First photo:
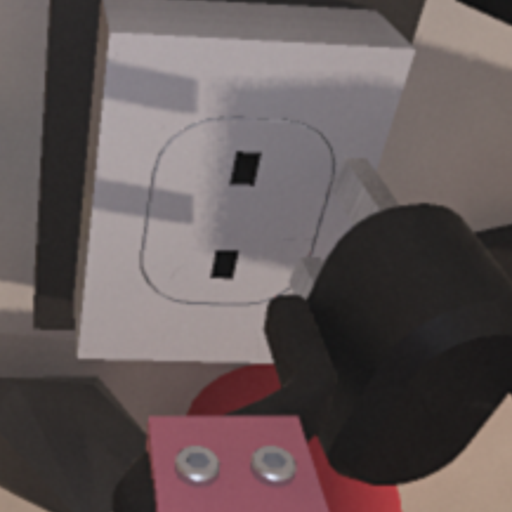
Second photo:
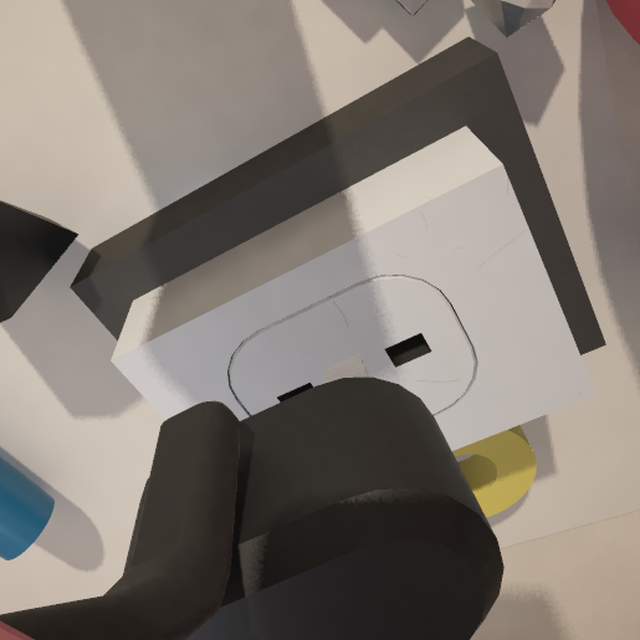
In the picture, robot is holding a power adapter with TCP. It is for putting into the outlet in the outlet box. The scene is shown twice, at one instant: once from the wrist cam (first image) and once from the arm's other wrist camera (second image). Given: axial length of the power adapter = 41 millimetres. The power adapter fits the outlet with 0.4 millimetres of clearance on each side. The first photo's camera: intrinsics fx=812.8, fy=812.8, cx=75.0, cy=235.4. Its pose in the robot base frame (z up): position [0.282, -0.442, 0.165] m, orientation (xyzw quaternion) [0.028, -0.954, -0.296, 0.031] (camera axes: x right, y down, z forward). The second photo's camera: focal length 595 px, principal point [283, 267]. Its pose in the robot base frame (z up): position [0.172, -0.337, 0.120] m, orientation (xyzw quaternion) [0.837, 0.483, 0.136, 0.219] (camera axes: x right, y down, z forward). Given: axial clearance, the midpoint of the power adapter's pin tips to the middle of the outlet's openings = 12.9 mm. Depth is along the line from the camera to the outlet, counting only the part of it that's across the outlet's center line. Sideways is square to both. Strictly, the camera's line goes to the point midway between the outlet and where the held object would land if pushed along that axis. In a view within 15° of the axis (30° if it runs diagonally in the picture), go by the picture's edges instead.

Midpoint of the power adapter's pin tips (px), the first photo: [323, 221]
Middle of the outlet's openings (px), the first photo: [234, 218]
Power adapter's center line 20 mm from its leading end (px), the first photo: [372, 305]
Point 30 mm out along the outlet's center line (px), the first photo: [272, 320]
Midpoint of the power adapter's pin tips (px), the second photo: [281, 399]
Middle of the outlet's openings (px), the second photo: [352, 374]
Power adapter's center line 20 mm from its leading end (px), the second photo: [290, 487]
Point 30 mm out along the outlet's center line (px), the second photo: [378, 517]
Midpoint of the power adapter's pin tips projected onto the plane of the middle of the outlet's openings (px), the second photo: [280, 349]
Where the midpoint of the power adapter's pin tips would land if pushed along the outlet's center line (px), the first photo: [303, 183]

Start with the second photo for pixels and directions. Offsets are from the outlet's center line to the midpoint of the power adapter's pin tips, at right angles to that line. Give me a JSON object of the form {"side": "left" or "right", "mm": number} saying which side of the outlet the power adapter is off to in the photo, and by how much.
{"side": "left", "mm": 12}

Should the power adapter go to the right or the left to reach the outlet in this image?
The right

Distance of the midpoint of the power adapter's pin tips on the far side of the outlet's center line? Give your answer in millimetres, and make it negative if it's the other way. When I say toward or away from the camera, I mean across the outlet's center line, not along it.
-7

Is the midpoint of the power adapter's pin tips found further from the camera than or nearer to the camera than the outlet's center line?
Nearer

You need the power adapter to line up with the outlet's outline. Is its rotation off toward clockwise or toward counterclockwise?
It's off toward clockwise.

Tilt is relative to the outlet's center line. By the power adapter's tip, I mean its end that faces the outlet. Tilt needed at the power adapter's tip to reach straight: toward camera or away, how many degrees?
Toward, 9°

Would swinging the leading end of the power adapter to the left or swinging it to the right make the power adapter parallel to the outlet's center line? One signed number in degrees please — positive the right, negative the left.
+4

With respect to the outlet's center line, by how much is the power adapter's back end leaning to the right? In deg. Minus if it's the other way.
+4

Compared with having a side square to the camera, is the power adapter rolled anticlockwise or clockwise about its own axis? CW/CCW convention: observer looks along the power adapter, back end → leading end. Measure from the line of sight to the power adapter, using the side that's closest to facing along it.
Anticlockwise

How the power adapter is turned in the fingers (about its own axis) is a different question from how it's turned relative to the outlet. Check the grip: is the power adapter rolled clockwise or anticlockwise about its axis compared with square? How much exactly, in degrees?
9° clockwise

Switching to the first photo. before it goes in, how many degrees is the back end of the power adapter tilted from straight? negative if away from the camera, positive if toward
-10°

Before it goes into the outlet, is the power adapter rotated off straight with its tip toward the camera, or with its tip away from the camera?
It's rotated with its tip toward the camera.

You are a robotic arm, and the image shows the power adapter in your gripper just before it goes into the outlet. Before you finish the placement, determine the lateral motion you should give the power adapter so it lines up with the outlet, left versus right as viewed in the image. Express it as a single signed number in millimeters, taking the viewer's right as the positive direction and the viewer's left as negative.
-14 mm

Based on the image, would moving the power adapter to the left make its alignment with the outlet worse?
No
